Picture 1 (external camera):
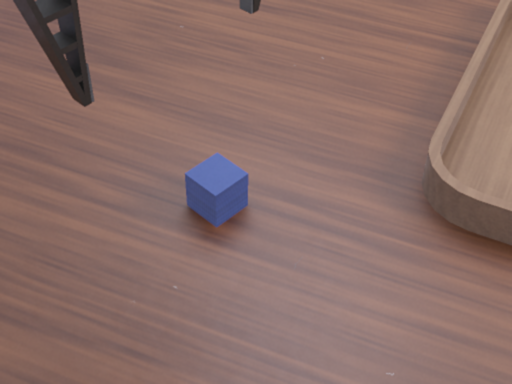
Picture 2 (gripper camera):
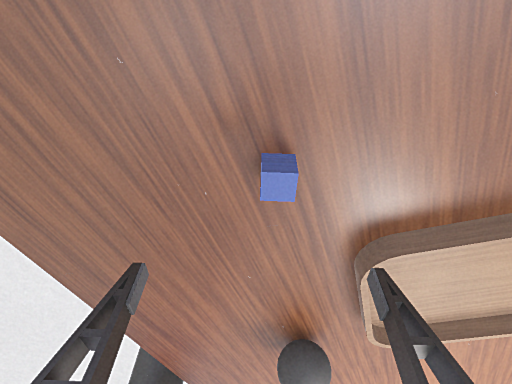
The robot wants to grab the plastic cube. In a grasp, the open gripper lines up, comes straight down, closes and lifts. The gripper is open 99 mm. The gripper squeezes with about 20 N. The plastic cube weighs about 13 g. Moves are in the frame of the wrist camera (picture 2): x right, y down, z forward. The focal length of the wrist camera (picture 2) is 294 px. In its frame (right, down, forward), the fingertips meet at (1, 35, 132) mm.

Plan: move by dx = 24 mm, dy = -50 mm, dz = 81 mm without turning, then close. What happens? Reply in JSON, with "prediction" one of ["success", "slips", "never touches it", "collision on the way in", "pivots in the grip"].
{"prediction": "success"}

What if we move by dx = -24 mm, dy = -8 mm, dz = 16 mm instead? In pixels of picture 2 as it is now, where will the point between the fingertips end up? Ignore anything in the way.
(210, 246)

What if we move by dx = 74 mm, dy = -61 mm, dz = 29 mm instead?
(392, 144)

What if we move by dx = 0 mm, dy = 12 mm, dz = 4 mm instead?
(257, 294)

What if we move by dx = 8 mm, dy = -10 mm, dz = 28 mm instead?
(271, 238)

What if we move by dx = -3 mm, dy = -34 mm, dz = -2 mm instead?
(250, 194)

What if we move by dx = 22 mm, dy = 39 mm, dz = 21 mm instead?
(299, 334)

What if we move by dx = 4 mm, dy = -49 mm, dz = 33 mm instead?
(264, 167)

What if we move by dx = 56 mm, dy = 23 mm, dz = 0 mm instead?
(383, 323)
